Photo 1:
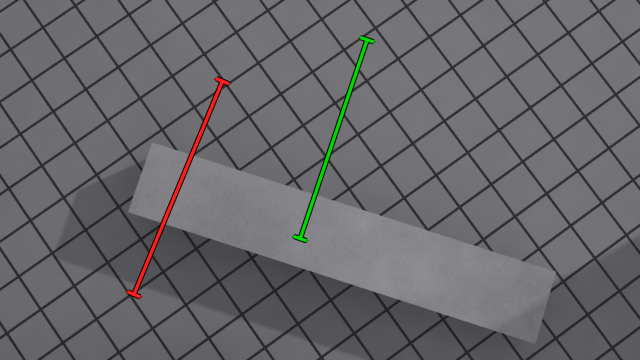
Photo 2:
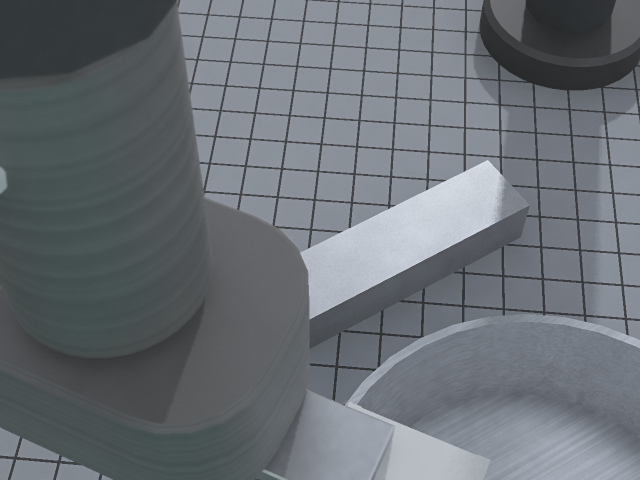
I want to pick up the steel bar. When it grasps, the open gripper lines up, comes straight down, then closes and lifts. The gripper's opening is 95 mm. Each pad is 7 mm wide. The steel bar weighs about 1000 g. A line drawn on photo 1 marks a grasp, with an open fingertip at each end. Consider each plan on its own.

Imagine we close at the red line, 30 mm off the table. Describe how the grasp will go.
The fingers miss it, and close on air.

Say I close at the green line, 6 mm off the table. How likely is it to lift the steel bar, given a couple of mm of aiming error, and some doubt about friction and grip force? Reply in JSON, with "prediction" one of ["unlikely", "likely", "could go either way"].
{"prediction": "unlikely"}
